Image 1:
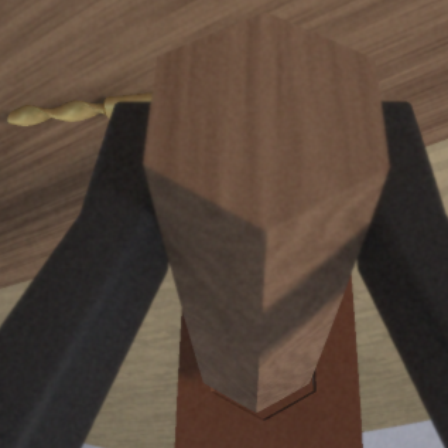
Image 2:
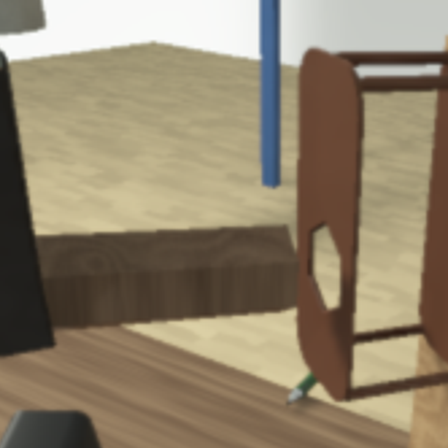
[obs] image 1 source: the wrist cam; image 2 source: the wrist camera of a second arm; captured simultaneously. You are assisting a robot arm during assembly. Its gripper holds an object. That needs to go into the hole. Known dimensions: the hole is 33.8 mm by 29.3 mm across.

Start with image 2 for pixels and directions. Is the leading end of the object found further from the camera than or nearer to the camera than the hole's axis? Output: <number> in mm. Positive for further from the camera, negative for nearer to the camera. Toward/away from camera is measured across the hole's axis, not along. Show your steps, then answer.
Image 2: tip at (284, 269), hole at (323, 268)
Image 1: tip at (256, 354), hole at (263, 363)
Let g be the gap along the axis, d the offset away from image 2's camera, and s the offset downward in image 2
s ≈ -1.1 mm
In image 2 it looks 13.7 mm out along the axis: 0.94 g + 0.35 d = 13.7
In image 1 it looks -1.9 mm across the axis (right is positive): 0.92 d - 0.4 s = -1.9
Solving: g = 15.5 mm, d = -2.5 mm
Answer: -2.5
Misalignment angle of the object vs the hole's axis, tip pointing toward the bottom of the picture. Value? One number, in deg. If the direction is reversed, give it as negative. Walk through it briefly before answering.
Tip at (284, 269)
50 mm back along its center line: (142, 278)
If it were straight, that would be at (143, 285)
The difference has a component of 7.2 px toward the top of the picture
At about 3.04 px/mm, that's 7.2 / 3.04 = 2.4 mm
Its rear end leans asin(2.4 / 50) = 3° that way, so its tip points toward the bottom of the picture
Answer: 3
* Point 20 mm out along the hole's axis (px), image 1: (263, 343)
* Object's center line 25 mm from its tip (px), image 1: (257, 328)
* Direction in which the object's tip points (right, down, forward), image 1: [-0.02, 0.61, 0.80]
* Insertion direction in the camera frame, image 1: [0.00, 0.64, 0.77]
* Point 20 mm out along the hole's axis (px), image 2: (271, 274)
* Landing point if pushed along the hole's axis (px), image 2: (325, 264)
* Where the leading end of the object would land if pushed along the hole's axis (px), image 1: (256, 370)
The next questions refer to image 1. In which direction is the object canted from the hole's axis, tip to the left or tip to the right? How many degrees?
Left, 1 degree
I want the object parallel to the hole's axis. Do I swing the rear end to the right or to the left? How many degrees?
Left, 1 degree
